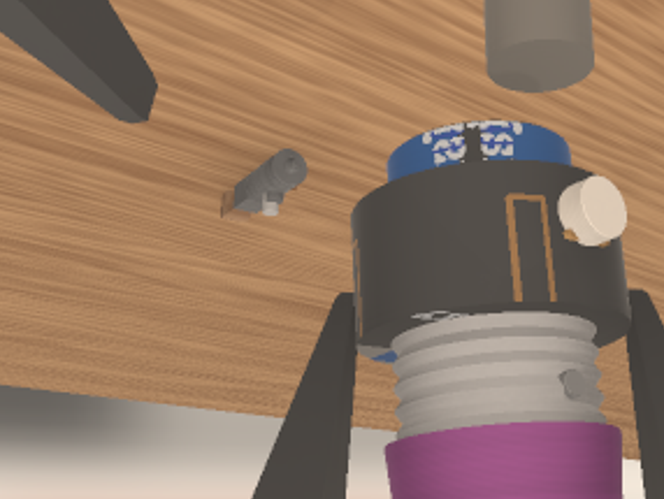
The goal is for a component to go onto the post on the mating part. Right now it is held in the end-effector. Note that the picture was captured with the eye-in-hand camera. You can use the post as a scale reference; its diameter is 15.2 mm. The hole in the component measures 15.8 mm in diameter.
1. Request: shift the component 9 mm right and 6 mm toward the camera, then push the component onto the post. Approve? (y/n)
No. Swing the component's rear end 3 deg left, pivoting on its leading end. Then make that move, and guide it straight on.
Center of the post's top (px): (540, 67)
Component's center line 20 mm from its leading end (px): (489, 292)
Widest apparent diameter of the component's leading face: 183 px
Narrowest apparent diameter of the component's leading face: 74 px
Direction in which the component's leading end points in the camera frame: [-0.07, -0.96, 0.28]
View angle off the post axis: 61 deg
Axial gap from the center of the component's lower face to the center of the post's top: 11 mm
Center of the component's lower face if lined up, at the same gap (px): (544, 139)
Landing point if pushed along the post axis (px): (475, 90)
